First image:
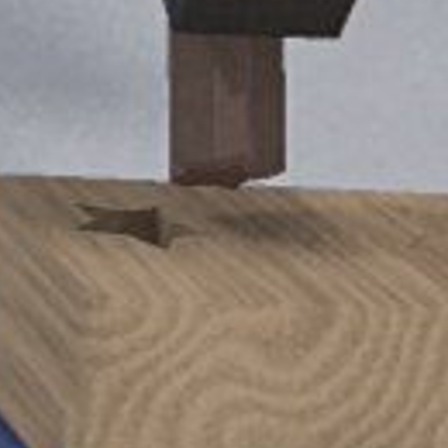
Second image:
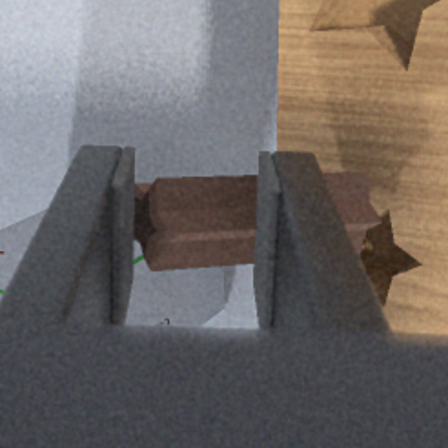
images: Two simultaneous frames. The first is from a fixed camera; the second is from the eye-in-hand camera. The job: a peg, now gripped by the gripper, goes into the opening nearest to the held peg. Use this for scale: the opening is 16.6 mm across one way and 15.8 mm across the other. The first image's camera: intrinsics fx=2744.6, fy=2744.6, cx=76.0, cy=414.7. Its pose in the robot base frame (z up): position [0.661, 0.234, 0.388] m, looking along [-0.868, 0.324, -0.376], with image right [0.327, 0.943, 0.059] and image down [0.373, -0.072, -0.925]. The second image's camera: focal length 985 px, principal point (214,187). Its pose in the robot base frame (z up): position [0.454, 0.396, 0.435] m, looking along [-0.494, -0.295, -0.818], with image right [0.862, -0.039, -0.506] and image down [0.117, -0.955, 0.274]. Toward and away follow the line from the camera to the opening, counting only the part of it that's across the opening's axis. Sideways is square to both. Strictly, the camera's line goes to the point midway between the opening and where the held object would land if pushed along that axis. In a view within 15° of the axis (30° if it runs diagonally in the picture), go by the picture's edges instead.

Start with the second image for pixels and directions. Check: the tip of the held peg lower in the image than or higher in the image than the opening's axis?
Higher

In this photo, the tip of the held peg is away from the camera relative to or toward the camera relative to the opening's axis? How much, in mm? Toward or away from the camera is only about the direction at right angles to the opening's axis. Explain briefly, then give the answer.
The second image: tip at (360,210), opening at (370,256)
The first image: tip at (222,177), opening at (137,224)
Let g be the gap along the axis, d the offset away from the second image's camera, and s the offset downward in the second image
s ≈ -7.0 mm
In the second image it looks -2.6 mm out along the axis: 0.45 g + 0.89 d + 0.04 s = -2.6
In the first image it looks 6.4 mm out along the axis: 0.96 g + 0.14 d - 0.24 s = 6.4
Solving: g = 5.7 mm, d = -5.5 mm
Answer: Toward, 5.5 mm

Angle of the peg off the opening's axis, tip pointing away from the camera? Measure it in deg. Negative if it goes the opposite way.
-26

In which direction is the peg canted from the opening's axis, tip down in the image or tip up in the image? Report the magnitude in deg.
Down, 22°

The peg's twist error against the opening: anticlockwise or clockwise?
The twist error is clockwise.

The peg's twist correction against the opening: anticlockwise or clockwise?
The twist correction is anticlockwise.
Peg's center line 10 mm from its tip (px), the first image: (221,89)
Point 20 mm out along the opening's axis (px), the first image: (166,44)
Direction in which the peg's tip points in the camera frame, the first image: [0.00, 0.98, -0.21]
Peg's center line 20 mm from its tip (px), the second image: (246,216)
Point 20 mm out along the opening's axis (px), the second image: (318,290)
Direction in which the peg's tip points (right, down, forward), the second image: [0.89, -0.03, 0.45]
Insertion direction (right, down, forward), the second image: [0.51, -0.19, 0.84]
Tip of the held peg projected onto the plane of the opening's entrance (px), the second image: (374,203)
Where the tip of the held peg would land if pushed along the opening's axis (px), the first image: (214,228)
